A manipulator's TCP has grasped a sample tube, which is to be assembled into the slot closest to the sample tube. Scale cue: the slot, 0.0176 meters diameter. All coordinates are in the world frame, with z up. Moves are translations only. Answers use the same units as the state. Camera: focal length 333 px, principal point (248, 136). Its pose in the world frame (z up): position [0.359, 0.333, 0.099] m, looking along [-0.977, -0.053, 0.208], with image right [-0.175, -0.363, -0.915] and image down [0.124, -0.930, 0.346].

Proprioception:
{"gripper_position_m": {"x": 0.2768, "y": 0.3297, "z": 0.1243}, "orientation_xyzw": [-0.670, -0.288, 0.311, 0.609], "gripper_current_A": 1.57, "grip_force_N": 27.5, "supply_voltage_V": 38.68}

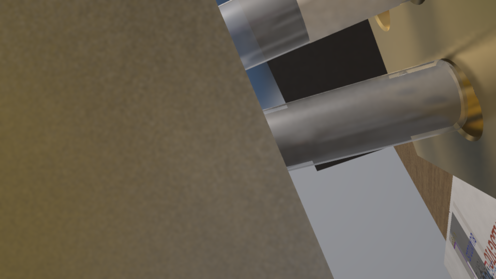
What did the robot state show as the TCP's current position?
{"x": 0.2768, "y": 0.3297, "z": 0.1243}

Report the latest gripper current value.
1.57 A

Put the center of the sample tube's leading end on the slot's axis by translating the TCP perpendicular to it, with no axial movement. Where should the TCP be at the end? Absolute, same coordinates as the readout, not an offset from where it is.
{"x": 0.2762, "y": 0.3279, "z": 0.1243}
